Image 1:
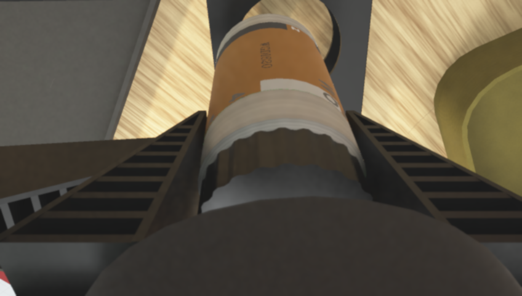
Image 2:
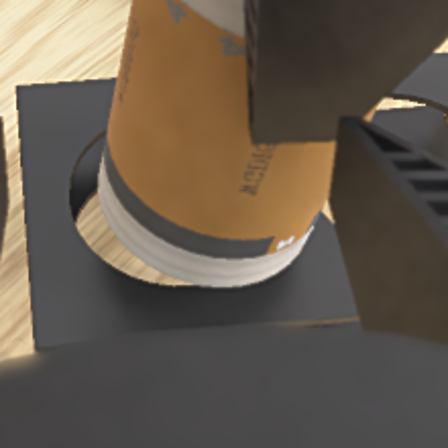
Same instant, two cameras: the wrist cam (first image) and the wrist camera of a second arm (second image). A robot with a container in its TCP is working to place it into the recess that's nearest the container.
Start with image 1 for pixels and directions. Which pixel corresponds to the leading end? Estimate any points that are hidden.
(268, 63)
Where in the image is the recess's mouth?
(288, 48)
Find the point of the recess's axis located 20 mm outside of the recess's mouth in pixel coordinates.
(292, 62)
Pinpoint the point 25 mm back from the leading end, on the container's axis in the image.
(271, 93)
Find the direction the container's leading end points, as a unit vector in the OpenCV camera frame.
[-0.03, -0.60, 0.80]
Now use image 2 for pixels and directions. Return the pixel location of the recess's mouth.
(176, 191)
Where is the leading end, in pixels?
(203, 200)
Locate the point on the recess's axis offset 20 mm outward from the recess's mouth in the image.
(183, 132)
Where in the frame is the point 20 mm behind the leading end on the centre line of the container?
(226, 134)
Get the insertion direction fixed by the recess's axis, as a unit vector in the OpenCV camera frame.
[-0.02, 0.58, 0.81]
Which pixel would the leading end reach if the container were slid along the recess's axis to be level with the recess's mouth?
(199, 226)
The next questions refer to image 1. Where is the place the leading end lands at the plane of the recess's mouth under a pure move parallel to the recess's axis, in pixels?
(267, 57)
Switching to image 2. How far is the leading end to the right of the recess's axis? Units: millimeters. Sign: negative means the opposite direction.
5.8
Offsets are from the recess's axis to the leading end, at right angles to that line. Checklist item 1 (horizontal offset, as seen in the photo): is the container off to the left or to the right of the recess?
Right
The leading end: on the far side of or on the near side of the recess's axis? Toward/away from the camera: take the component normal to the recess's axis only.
near side
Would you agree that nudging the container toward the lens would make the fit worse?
Yes
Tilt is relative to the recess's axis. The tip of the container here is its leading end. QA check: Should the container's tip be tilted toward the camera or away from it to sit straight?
The tip should be tilted 3° away from the camera.
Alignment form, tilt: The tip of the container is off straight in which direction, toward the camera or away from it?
The tip is off straight by 3° toward the camera.
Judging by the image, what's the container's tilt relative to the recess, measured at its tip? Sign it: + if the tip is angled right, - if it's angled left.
-6°
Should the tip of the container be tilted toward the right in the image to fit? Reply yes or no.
yes
